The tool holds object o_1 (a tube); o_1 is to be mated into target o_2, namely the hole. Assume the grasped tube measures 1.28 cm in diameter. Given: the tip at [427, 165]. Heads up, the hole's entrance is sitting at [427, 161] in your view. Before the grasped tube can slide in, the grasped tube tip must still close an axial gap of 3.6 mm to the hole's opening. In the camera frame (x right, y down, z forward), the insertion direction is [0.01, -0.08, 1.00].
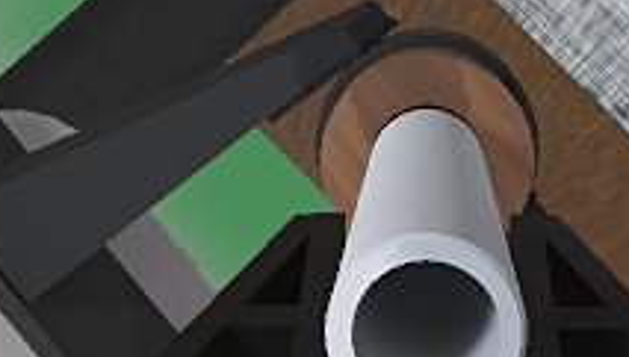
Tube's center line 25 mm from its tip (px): [427, 200]
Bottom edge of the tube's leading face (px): [427, 221]
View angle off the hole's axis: 8 degrees
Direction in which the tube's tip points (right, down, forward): [0.01, -0.08, 1.00]
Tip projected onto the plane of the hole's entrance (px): [427, 161]
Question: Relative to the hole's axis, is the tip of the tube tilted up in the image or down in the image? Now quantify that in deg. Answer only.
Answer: 0 degrees
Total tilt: 0 degrees
